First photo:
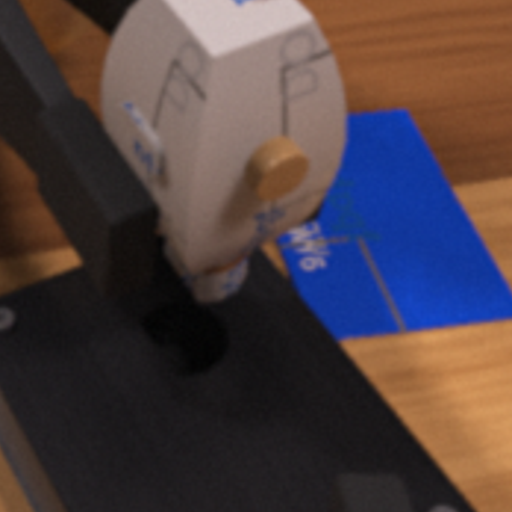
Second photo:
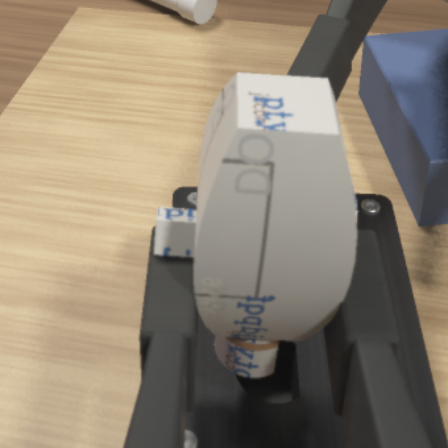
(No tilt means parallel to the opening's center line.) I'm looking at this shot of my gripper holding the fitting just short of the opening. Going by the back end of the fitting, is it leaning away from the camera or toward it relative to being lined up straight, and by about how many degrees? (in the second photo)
Away from the camera, 3°
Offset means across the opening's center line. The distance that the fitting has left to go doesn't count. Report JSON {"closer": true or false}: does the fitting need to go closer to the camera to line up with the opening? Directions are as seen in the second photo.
{"closer": false}
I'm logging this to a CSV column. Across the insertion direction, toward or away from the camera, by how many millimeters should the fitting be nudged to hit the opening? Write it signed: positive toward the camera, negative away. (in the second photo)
-4.1
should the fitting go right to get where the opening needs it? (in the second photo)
yes
